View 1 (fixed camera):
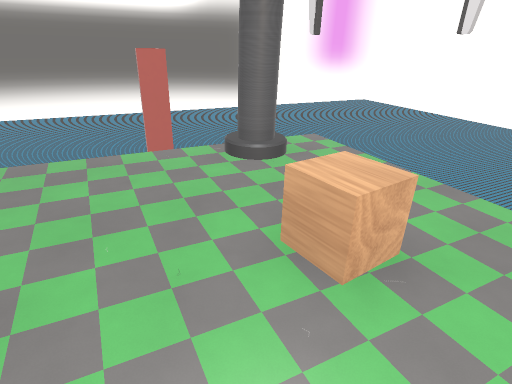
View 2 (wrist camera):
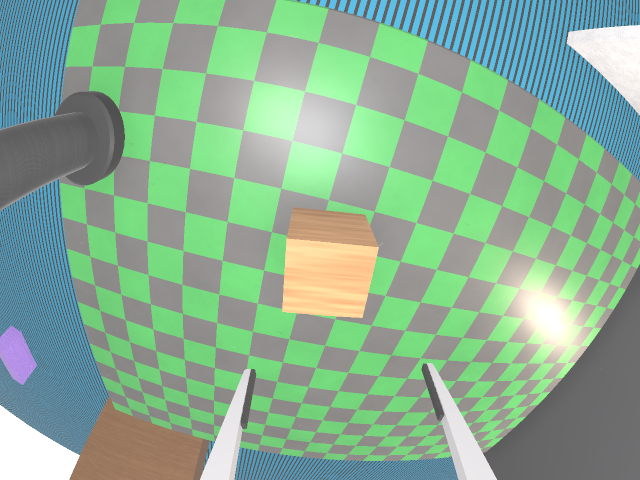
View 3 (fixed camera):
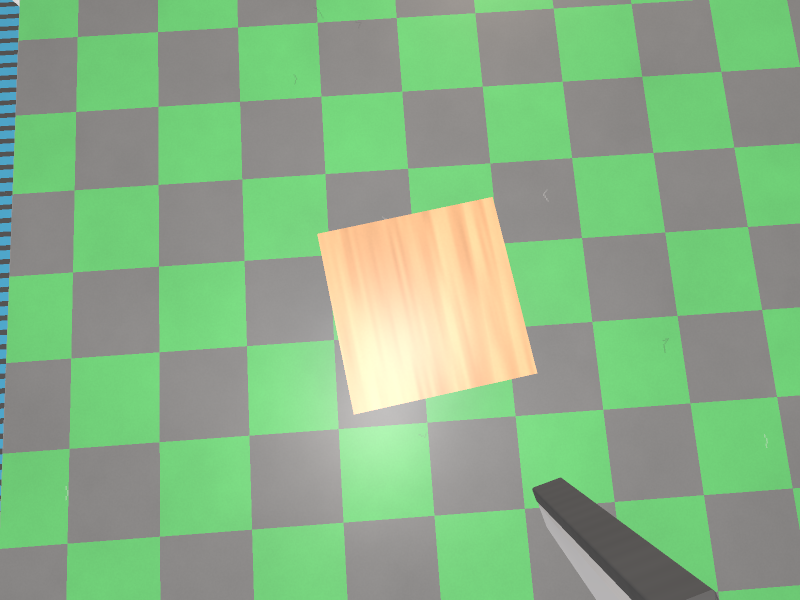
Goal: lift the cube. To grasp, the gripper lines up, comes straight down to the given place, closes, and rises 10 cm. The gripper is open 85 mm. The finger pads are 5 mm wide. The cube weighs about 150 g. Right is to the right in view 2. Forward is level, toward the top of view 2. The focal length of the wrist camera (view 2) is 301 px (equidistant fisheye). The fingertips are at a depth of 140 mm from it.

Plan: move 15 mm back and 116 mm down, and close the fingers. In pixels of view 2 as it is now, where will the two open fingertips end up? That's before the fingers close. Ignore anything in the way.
(279, 275) and (380, 273)

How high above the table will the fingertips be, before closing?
30 mm

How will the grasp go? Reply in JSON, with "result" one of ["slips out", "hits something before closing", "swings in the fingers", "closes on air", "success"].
{"result": "success"}

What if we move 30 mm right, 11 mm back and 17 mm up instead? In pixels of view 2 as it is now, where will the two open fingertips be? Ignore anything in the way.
(316, 413) and (477, 395)

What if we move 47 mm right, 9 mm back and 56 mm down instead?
(341, 316) and (459, 308)

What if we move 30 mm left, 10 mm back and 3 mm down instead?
(207, 373) and (363, 377)

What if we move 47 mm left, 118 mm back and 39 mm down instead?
(229, 417) and (326, 421)
